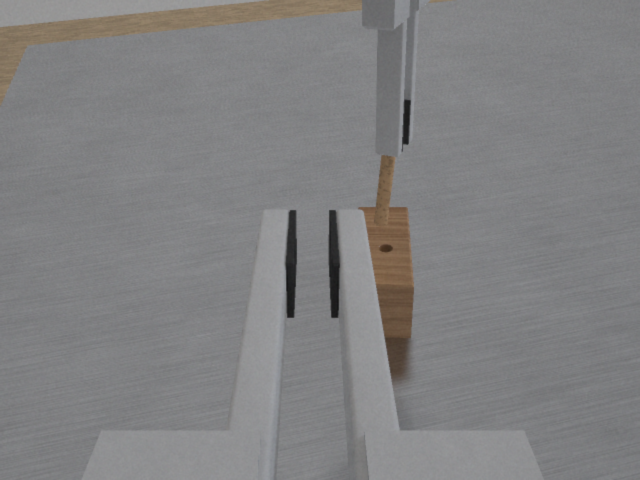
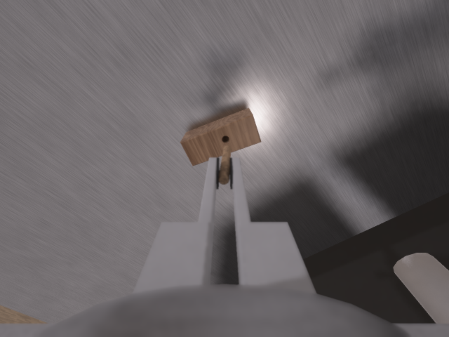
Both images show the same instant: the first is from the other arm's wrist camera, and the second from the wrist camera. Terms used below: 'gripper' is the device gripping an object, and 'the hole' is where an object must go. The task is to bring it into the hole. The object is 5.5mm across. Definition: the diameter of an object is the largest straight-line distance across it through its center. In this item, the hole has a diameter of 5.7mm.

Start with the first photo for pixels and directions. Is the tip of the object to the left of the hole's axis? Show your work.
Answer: Tip at (380, 223), hole at (385, 248)
Gap along the axis ≈ 12.2 mm
Pushed straight in, it lands at (379, 248)
Its miss has a component of 5.7 px to the left
Scale that way ≈ 2.4 px/mm
Offset = 5.7 / 2.4 = 2.4 mm
Final answer: Yes
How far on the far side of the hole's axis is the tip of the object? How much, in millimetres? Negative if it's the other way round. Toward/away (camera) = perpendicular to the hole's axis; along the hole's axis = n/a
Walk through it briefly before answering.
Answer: The first photo: tip at (380, 223), hole at (385, 248)
The second photo: tip at (227, 148), hole at (225, 139)
Let g be the gap along the axis, d the offset away from the first photo's camera, and s the offset to the right in the first photo
s ≈ -2.4 mm
In the first photo it looks 9.9 mm out along the axis: 0.83 g + 0.56 d = 9.9
In the second photo it looks 1.1 mm across the axis (right is positive): -0.95 d - 0.32 s = 1.1
Solving: g = 12.2 mm, d = -0.3 mm
Final answer: -0.3
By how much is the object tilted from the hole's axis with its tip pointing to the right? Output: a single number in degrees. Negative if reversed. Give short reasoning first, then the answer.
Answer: Tip at (380, 223)
20 mm back along its center line: (385, 179)
If it were straight, that would be at (381, 180)
The difference has a component of 4.2 px to the right
At about 2.57 px/mm, that's 4.2 / 2.57 = 1.6 mm
Its back end leans asin(1.6 / 20) = 5° that way, so its tip points to the left
Final answer: -5
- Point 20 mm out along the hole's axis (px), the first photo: (386, 206)
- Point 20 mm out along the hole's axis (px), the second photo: (225, 149)
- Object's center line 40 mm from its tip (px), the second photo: (224, 171)
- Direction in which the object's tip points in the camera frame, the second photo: [0.05, -0.41, 0.91]
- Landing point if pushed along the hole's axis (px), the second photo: (227, 142)
